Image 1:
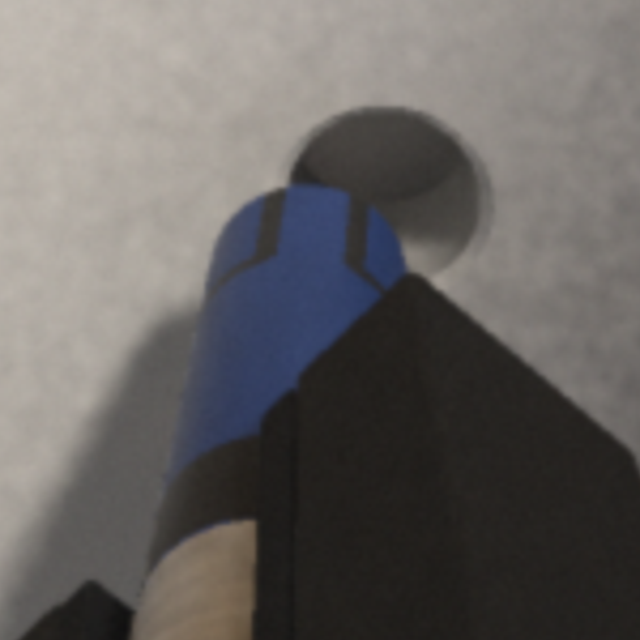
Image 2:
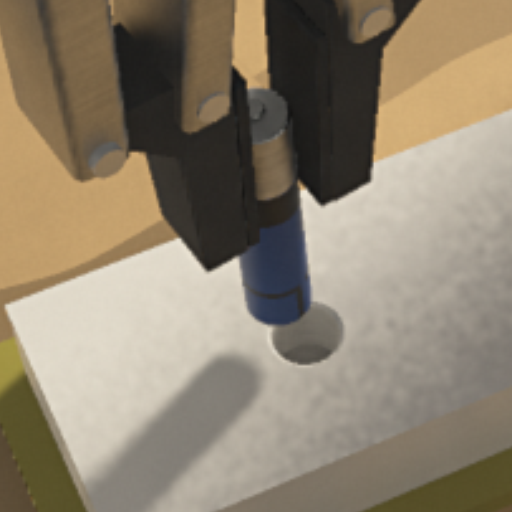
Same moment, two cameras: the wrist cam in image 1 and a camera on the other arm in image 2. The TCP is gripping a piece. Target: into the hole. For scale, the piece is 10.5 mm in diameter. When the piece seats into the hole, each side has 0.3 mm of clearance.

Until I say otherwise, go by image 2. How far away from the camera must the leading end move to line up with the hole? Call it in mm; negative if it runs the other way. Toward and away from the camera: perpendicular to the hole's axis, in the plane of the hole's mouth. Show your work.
Image 2: leading end at (278, 300), hole at (305, 333)
Image 1: leading end at (308, 272), hole at (383, 207)
Let g be the gap along the axis, d the offset away from image 2's camera, and s the offset to the right in image 2
s ≈ -3.8 mm
In image 2 it looks 5.5 mm out along the axis: 0.55 g + 0.83 d + 0.01 s = 5.5
In image 1 it looks 3.4 mm out along the axis: 0.44 g - 0.86 d - 0.26 s = 3.4
Solving: g = 8.1 mm, d = 1.3 mm
Answer: -1.3
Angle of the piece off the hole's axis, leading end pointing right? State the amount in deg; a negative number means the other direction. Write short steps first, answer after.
Leading end at (278, 300)
30 mm back along its center line: (261, 178)
If it were straight, that would be at (267, 182)
The difference has a component of 5.0 px left
At about 6.94 px/mm, that's 5.0 / 6.94 = 0.7 mm
Its tail end leans asin(0.7 / 30) = 1° that way, so its leading end points right
Answer: 1
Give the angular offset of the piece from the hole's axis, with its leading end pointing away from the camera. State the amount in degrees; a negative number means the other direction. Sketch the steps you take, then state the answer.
If it were straight, the piece would be seen about 34° from end-on
It's seen about 36° from end-on
Its tail end leans 36 - 34 = 2° away from the camera, so its leading end points towards the camera
Answer: -2
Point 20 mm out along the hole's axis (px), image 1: (385, 392)
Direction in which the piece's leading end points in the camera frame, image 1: [0.06, -0.31, 0.95]
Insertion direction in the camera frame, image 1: [0.03, -0.32, 0.95]
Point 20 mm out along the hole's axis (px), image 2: (299, 260)
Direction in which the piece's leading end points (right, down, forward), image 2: [0.05, 0.57, 0.82]
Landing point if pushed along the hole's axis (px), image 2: (281, 328)
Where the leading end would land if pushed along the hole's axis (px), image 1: (312, 204)
